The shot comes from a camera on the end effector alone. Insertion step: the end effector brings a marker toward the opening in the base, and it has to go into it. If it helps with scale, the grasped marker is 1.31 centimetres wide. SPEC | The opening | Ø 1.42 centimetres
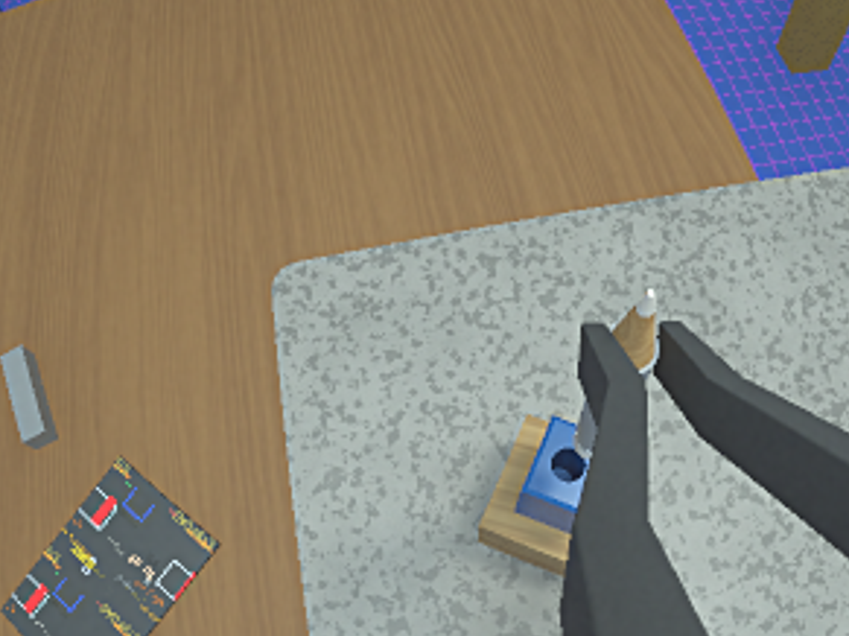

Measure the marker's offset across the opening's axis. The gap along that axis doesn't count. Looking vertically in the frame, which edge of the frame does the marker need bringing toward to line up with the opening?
The top edge
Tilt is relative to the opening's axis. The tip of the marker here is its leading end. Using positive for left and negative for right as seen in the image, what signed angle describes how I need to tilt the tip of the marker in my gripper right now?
2.6°
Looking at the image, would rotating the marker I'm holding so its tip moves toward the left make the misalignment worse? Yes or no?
No
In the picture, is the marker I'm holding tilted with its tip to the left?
No
